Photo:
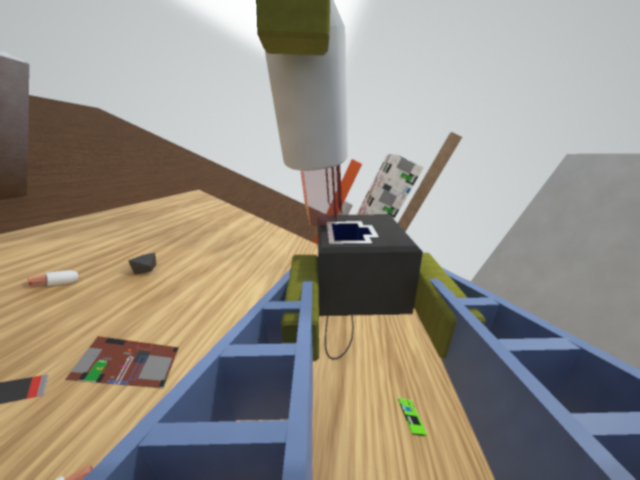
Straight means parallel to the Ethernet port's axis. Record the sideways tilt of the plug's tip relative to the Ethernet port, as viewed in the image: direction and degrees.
Right, 4°
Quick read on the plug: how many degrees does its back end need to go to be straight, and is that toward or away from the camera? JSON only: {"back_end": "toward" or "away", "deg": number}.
{"back_end": "away", "deg": 13}
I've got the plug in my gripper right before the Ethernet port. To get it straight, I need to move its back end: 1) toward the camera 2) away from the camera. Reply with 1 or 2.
2
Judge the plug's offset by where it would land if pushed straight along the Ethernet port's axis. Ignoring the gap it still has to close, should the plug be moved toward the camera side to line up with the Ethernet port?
Yes
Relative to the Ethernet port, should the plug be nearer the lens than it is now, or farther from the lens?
Nearer
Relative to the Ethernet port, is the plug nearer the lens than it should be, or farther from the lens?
Farther
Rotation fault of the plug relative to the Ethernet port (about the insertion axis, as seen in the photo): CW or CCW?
CCW
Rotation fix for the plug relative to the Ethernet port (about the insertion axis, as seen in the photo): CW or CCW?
CW
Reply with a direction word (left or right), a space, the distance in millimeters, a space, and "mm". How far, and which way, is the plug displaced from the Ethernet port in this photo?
left 7 mm
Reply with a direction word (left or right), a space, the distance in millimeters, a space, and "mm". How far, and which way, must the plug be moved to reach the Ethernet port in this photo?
right 7 mm
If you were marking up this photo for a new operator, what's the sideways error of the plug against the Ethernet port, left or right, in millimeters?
Left, 7 mm
